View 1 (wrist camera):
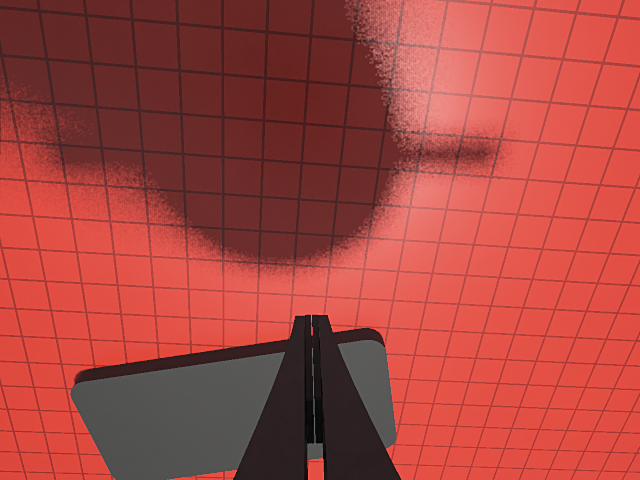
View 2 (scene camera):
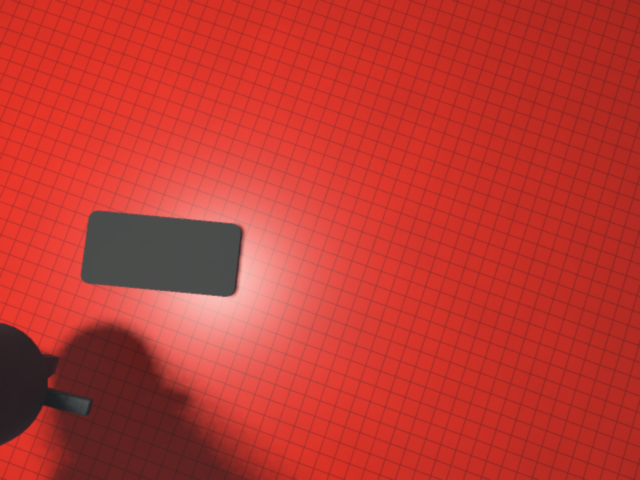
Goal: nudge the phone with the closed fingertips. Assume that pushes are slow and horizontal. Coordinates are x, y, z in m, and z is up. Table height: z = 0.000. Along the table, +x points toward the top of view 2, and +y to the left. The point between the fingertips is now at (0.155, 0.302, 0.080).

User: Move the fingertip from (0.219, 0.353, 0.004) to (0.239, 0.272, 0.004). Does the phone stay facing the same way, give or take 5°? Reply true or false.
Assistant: true
